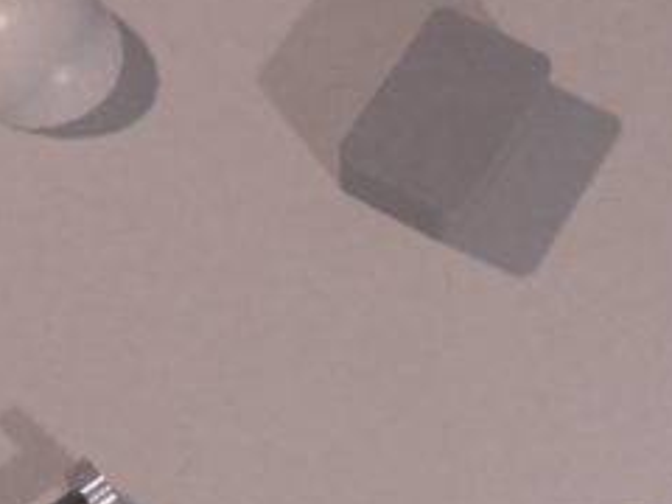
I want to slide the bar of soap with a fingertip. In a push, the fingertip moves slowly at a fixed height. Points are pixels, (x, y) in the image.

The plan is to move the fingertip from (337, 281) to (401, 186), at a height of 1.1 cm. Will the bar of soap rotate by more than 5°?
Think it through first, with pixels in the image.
In the image, it goes mostly up.
The center of mass is at (445, 123).
The push's line passes through the center of mass.
Pushing up, through the center of mass, slides it with almost no turn.
Answer: No
